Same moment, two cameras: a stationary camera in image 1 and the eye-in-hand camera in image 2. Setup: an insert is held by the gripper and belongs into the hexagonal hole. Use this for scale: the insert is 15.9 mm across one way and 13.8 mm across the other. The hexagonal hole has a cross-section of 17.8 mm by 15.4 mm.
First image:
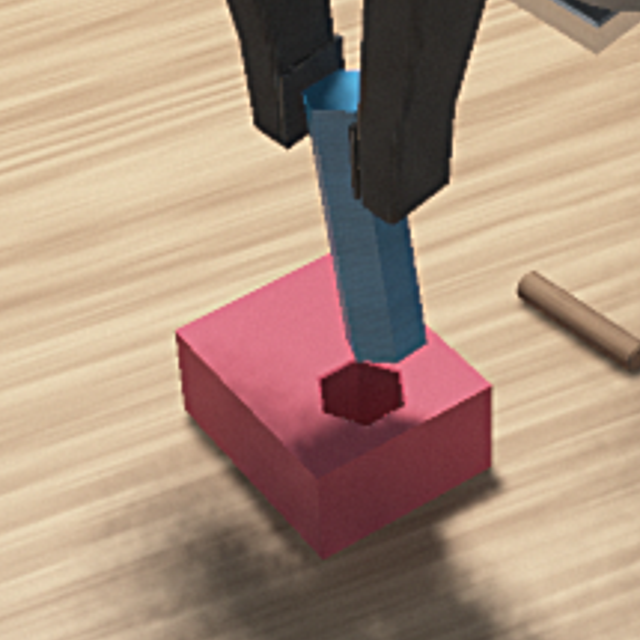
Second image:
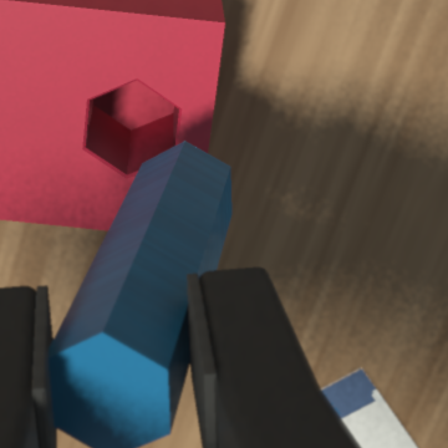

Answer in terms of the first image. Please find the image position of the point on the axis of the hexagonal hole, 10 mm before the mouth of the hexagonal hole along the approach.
(359, 353)
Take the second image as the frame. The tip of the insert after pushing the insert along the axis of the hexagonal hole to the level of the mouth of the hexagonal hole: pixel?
(185, 134)
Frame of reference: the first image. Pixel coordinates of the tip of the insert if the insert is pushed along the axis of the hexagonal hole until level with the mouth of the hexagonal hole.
(390, 419)
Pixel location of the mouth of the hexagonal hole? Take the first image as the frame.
(361, 391)
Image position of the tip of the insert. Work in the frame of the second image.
(187, 188)
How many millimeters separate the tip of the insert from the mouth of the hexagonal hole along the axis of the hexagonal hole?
21 mm
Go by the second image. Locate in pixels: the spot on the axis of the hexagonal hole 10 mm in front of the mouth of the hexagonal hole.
(129, 153)
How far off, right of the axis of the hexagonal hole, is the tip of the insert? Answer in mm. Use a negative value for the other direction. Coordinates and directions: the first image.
5
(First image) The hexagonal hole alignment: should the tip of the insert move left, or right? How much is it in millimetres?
5 mm left
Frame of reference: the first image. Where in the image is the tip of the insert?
(386, 340)
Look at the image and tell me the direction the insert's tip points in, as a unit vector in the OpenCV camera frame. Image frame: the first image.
[0.19, 0.87, 0.46]
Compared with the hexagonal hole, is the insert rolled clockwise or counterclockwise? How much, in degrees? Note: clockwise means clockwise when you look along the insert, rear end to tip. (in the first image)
8.7° counterclockwise
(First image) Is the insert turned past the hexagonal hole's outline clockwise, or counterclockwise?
counterclockwise
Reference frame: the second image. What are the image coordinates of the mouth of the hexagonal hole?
(131, 129)
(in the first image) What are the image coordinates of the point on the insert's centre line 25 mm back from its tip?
(367, 227)
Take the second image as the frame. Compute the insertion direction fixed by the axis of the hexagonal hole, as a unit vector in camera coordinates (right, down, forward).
[0.02, -0.31, 0.95]
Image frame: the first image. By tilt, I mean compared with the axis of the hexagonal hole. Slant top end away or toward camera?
toward
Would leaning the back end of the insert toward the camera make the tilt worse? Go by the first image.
No
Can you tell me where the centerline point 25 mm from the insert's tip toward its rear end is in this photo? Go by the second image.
(156, 267)
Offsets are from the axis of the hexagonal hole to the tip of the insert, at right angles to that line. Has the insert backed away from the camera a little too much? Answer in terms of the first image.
No
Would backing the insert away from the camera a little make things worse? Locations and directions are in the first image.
No
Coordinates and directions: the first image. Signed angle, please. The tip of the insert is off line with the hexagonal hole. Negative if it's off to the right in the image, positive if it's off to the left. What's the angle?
-5.5°
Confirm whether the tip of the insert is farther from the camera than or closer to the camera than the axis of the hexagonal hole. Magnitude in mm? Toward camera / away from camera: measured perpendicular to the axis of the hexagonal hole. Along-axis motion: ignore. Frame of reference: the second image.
1 mm farther
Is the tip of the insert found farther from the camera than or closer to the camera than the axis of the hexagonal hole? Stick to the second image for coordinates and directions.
farther
